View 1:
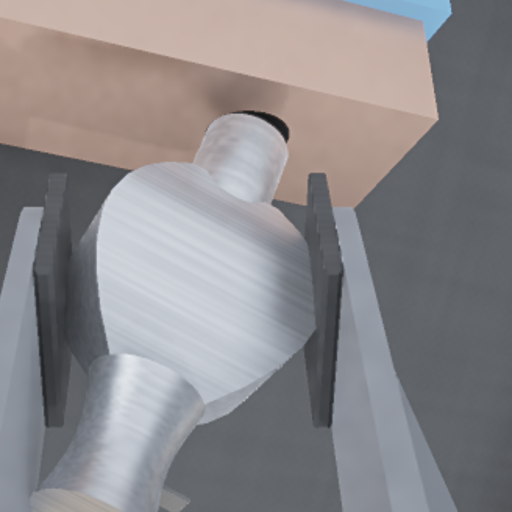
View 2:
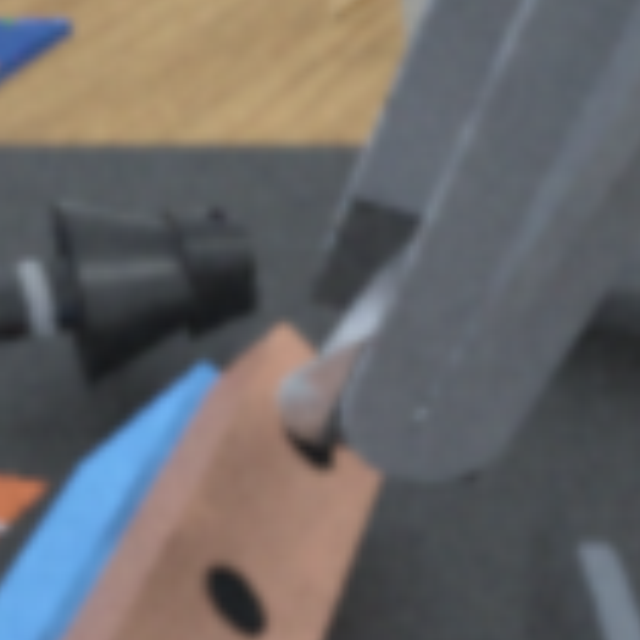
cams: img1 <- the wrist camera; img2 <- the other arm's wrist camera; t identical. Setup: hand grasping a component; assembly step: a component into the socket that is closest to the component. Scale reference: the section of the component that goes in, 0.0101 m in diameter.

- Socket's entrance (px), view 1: [247, 135]
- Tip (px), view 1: [248, 142]
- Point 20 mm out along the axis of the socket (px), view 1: [252, 279]
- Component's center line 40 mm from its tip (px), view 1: [129, 432]
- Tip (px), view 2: [306, 407]
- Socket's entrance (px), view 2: [309, 440]
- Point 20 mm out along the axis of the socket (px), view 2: [413, 359]
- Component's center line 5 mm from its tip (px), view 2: [328, 394]
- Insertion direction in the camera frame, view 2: [-0.67, 0.57, 0.47]
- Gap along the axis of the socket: 4 mm
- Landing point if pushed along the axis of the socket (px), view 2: [284, 425]
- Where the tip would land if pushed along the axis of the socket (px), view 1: [246, 113]
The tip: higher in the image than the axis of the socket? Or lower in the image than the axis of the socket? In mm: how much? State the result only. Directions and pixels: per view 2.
Higher, 4 mm
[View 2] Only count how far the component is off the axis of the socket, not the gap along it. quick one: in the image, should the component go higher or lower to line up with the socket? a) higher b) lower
b
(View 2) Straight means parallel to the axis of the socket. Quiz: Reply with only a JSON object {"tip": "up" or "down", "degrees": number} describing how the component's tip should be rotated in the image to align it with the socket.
{"tip": "down", "degrees": 5}
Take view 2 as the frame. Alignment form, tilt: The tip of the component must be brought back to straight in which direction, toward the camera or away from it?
The tip must be brought back 20° toward the camera.
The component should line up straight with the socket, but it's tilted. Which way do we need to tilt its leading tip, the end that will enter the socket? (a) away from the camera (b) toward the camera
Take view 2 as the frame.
b
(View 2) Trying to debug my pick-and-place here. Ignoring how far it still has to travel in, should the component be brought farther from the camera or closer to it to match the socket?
Farther
